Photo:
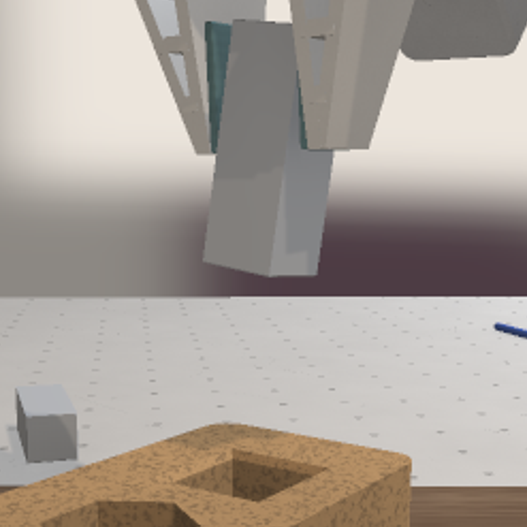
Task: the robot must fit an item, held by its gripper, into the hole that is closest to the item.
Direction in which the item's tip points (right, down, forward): [-0.15, 0.98, 0.16]
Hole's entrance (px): (243, 473)
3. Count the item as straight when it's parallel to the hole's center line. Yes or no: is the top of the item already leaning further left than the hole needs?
no
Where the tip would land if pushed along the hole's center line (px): (258, 458)
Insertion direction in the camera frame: [-0.03, 0.99, 0.16]
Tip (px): (260, 269)
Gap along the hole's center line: 45.1 mm
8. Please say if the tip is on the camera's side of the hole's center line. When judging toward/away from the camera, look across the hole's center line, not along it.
No
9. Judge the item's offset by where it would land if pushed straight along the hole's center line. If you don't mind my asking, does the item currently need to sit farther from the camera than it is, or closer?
closer
